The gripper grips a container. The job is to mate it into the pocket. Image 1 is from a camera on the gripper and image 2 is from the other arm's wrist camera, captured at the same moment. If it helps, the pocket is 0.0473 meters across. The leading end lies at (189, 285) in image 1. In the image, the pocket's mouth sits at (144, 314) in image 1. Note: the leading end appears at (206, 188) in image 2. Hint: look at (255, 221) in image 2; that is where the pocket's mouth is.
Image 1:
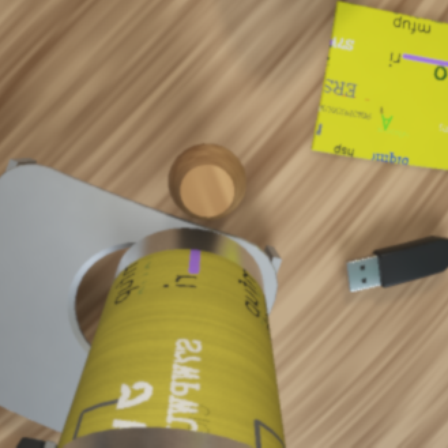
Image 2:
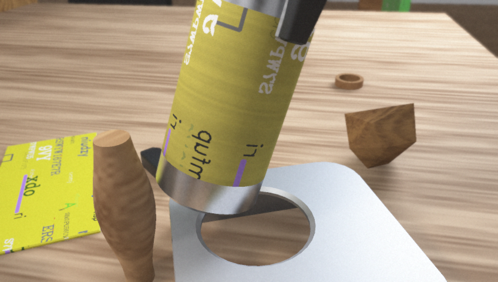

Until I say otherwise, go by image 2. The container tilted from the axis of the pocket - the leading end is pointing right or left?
Left
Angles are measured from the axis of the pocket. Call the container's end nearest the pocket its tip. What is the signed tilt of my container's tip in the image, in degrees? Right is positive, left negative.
-17.8°
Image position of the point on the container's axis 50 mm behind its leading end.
(238, 76)
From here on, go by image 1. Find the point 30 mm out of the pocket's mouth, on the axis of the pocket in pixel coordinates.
(131, 346)
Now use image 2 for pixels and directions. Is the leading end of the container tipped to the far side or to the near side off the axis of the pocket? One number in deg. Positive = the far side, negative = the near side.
-8.0
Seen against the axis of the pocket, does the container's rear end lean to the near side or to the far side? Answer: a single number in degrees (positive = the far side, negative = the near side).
8.0
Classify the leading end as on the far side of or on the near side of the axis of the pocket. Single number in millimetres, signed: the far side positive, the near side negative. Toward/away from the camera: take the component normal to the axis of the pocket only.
6.5
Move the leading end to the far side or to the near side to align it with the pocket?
Near side
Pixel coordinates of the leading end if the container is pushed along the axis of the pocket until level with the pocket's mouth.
(208, 213)
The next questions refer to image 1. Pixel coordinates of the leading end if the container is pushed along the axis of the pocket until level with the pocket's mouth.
(191, 274)
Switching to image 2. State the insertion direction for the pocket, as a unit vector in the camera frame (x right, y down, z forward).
[0.01, 0.87, 0.49]
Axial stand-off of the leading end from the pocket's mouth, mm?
13.7 mm
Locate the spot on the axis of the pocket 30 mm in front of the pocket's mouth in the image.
(255, 162)
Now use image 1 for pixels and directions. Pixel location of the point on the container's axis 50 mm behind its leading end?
(178, 404)
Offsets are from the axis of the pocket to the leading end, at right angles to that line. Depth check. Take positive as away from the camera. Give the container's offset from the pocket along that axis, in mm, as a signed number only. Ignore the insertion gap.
-18.1
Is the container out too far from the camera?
No
